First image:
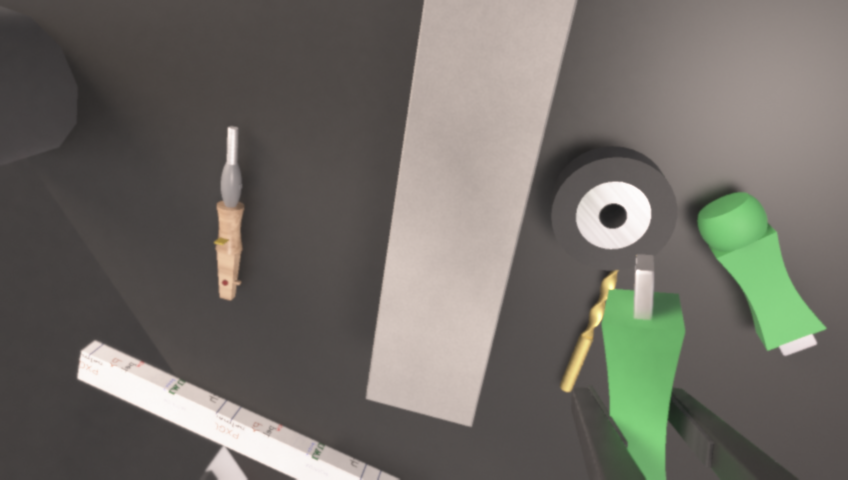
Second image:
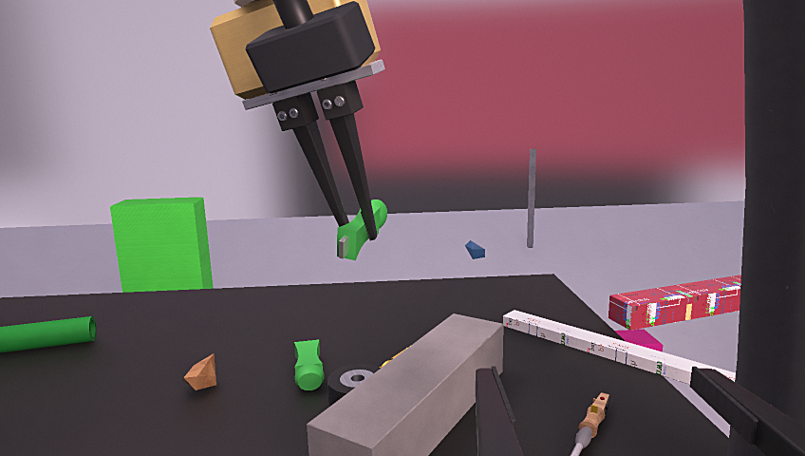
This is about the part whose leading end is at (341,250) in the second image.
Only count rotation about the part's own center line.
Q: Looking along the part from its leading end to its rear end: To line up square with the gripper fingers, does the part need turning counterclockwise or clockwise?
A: Counterclockwise

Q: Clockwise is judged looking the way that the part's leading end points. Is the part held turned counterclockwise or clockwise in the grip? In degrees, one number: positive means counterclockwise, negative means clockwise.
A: 21

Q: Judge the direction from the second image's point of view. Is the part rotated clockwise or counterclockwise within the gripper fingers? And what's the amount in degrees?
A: Clockwise, 21 degrees
